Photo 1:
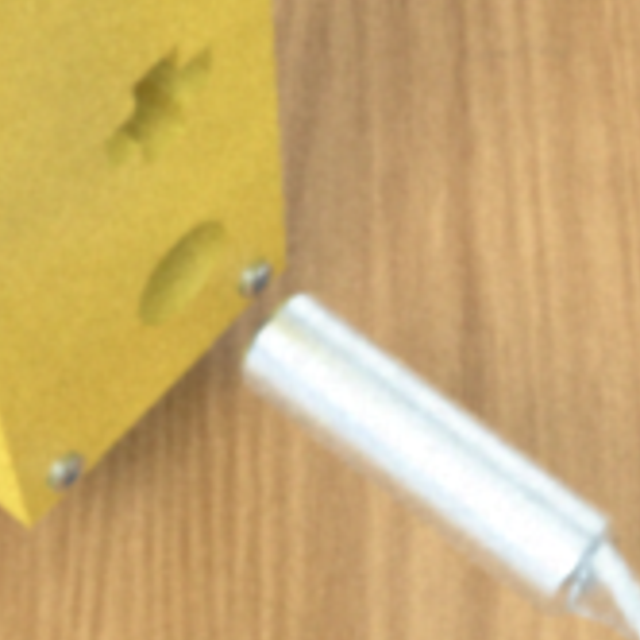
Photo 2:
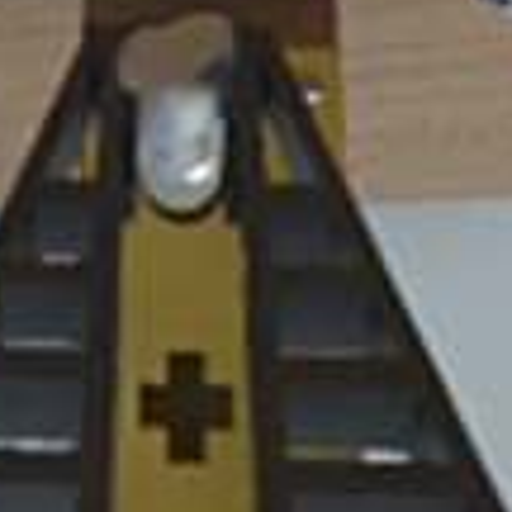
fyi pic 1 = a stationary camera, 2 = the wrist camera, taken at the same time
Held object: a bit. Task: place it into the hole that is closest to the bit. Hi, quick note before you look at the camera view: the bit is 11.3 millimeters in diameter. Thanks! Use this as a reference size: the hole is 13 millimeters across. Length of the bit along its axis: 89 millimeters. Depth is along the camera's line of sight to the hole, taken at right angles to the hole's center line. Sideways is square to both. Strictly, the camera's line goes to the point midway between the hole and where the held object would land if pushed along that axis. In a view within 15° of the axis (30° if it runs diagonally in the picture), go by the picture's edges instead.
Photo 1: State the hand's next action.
It's lined up and straight, so slide it straight in.
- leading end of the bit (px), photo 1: (271,333)
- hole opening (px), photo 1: (181,273)
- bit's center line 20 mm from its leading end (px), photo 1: (426,450)
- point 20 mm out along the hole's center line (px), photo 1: (331,386)
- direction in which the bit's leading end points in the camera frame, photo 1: [-0.78, -0.53, 0.32]
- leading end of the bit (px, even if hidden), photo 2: (179,168)
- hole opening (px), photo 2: (184,179)
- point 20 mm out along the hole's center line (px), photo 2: (184,164)
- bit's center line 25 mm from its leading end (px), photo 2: (178,146)
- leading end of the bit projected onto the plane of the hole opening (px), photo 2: (179,176)
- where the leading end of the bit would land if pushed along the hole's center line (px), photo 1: (186,270)
